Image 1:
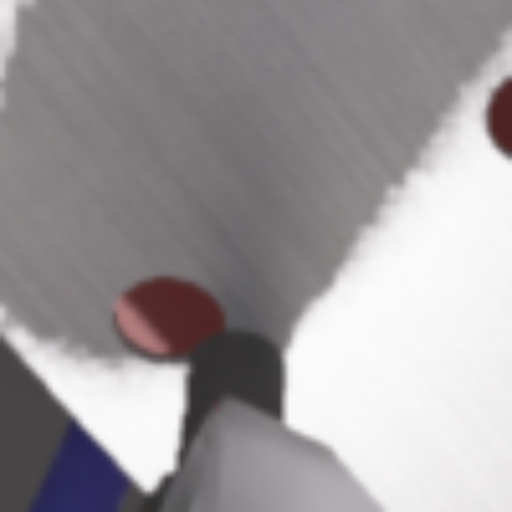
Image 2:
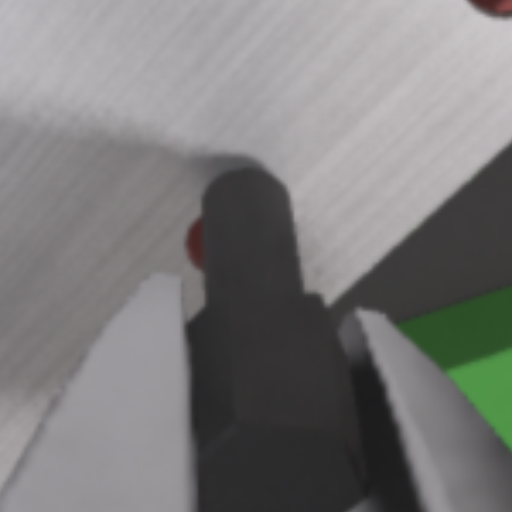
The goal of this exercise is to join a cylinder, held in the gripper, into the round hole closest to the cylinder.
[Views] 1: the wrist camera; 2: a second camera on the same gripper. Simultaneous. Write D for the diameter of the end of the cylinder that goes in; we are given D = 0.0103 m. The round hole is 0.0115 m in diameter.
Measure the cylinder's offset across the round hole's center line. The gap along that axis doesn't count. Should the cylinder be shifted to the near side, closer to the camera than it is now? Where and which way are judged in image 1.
Yes
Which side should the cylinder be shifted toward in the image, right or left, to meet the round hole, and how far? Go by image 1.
Left, 7 mm
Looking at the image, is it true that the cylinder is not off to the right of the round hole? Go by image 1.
No
